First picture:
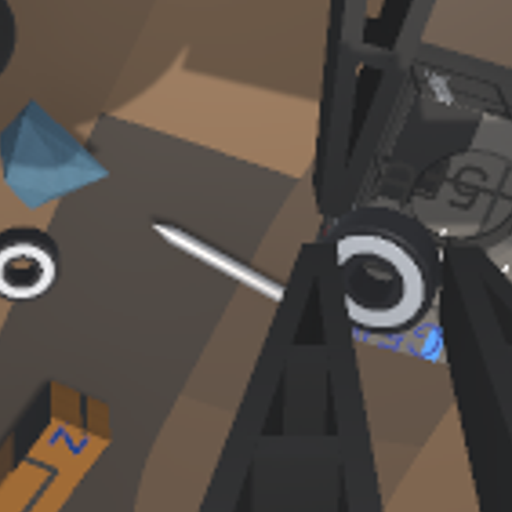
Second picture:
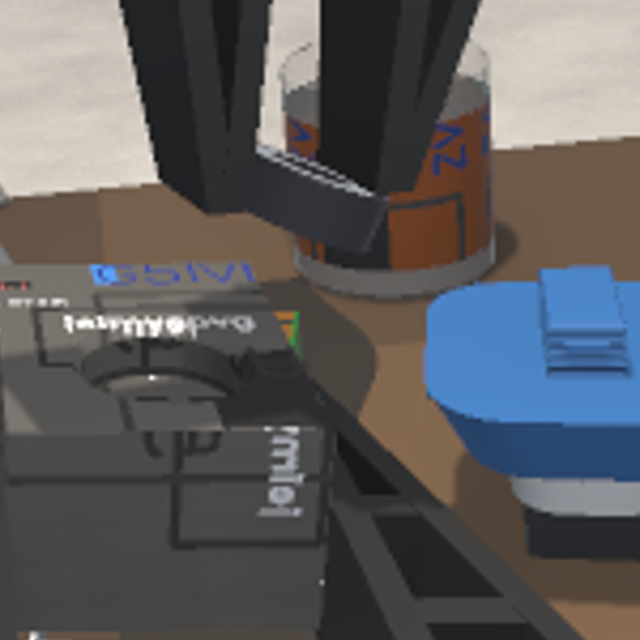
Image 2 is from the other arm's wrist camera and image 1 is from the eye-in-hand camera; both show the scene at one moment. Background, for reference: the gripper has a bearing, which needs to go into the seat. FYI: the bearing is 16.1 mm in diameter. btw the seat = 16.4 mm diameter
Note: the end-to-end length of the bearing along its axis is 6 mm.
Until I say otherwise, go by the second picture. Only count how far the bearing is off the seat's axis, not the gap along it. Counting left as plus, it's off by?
-12.0 mm
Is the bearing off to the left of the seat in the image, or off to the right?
It's off to the right.
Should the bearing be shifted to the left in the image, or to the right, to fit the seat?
It should be shifted to the left.
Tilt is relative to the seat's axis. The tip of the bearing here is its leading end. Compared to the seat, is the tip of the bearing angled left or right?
Left.
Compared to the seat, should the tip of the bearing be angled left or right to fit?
Right.
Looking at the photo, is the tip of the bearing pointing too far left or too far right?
It's pointing too far left.
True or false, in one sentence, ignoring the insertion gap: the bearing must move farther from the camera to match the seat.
False, it must not move farther from the camera.
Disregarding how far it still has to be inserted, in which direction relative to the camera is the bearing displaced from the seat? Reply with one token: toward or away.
away
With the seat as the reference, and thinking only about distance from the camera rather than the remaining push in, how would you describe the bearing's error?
Further from the camera than the target
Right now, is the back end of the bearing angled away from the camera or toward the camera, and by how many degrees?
Away from the camera, 12 degrees
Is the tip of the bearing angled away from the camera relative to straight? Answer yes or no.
no
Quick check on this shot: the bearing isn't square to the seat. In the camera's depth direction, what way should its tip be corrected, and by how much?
Away from the camera, 12°
